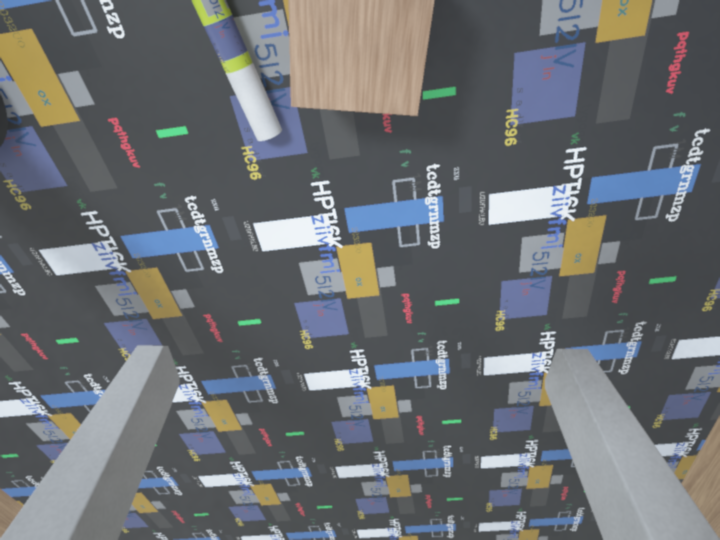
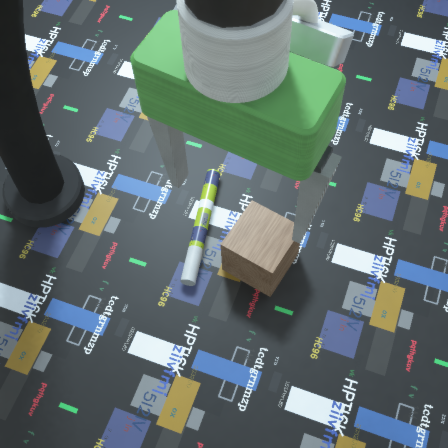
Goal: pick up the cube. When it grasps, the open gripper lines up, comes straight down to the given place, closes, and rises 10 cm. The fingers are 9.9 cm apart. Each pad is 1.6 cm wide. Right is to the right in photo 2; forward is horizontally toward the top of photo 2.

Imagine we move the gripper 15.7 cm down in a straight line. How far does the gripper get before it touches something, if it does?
All the way
